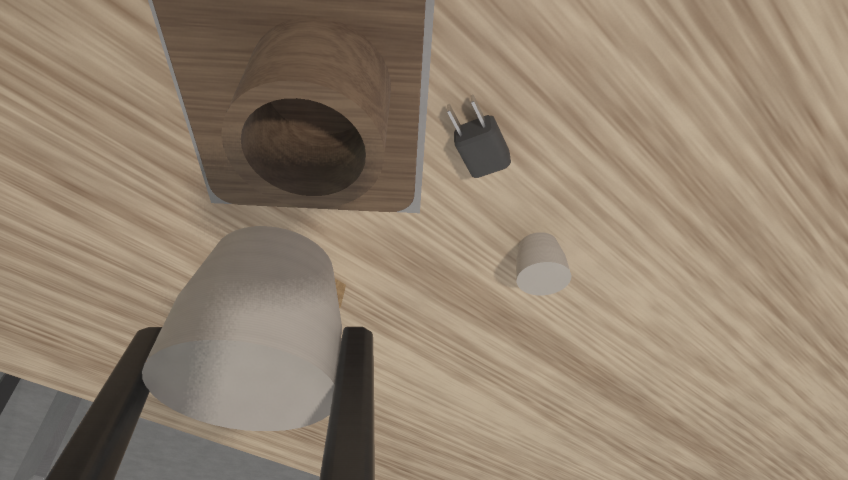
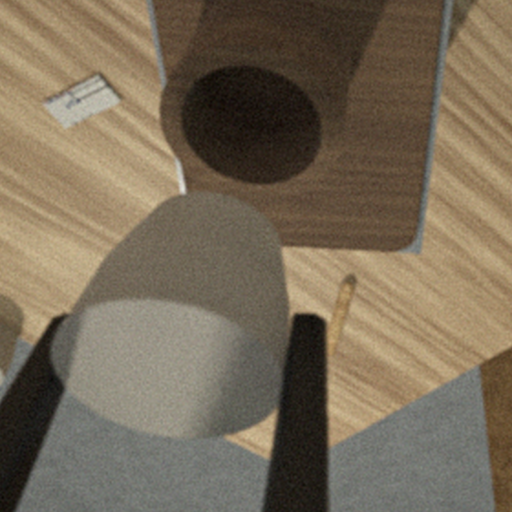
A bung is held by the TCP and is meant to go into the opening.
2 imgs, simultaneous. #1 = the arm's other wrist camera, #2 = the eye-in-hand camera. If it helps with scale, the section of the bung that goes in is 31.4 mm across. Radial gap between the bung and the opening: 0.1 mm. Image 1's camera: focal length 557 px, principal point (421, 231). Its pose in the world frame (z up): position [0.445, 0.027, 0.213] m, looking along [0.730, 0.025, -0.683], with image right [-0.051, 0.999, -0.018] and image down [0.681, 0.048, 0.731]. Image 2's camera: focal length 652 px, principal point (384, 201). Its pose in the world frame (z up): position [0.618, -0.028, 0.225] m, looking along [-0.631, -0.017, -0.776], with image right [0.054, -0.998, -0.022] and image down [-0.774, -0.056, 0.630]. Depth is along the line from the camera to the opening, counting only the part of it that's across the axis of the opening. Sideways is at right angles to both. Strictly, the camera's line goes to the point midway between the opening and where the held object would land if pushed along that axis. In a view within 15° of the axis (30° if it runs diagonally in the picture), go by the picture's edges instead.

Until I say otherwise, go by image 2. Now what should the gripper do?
It's lined up and straight, so push it straight in.
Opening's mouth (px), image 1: (304, 151)
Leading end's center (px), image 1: (274, 266)
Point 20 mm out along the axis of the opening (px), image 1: (290, 205)
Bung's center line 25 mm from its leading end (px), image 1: (247, 374)
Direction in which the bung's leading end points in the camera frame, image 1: [0.01, -0.73, 0.68]
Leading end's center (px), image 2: (213, 245)
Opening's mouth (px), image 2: (251, 129)
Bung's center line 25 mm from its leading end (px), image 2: (175, 359)
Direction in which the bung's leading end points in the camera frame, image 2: [0.03, -0.63, 0.78]
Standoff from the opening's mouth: 38.1 mm
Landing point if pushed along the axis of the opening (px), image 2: (251, 129)
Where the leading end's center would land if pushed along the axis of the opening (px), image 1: (304, 151)
